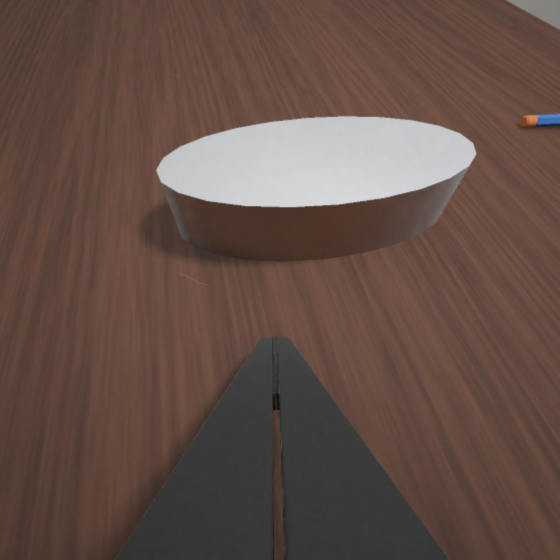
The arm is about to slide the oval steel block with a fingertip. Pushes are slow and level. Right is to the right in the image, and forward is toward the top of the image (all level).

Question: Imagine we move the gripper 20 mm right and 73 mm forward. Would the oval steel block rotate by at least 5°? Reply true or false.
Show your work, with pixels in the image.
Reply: The push goes from (274, 343) to (313, 214).
In the image, it goes mostly up.
The center of mass is at (317, 187). Projected to the push's height, it's at (316, 194).
The push's line passes through the center of mass.
Pushing up, through the center of mass, slides it with almost no turn.
Answer: false

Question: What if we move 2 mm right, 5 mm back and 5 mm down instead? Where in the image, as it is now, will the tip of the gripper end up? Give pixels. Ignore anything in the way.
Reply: (280, 359)

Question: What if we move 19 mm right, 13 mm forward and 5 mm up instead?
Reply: (321, 308)

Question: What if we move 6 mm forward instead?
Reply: (274, 329)
